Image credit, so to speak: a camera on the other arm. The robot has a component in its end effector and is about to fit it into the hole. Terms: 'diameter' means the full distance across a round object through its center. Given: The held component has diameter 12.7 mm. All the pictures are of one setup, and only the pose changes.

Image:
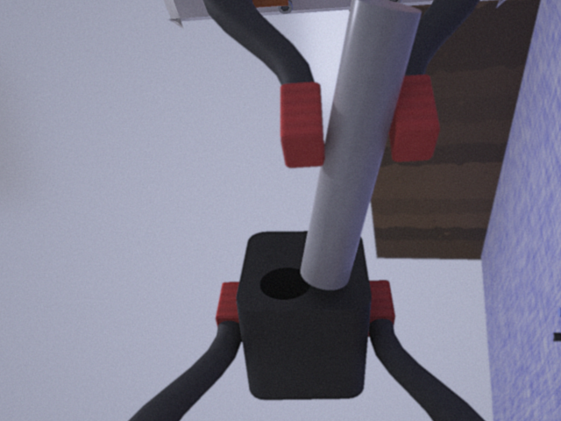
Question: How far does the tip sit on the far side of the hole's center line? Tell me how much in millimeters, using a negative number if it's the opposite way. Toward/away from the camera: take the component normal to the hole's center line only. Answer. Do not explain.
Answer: -1

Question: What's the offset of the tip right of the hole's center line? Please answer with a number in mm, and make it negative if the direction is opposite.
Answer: 10
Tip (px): (324, 273)
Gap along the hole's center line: 3 mm

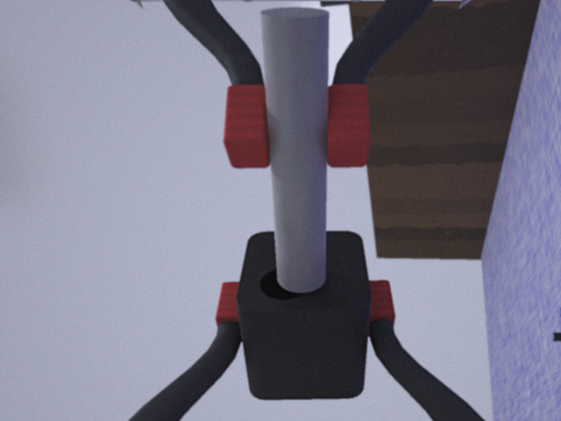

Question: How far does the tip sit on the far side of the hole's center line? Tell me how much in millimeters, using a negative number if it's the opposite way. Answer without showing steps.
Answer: 1

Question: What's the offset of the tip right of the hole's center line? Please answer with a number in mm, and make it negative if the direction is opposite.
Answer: 4
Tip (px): (301, 277)
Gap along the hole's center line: 1 mm
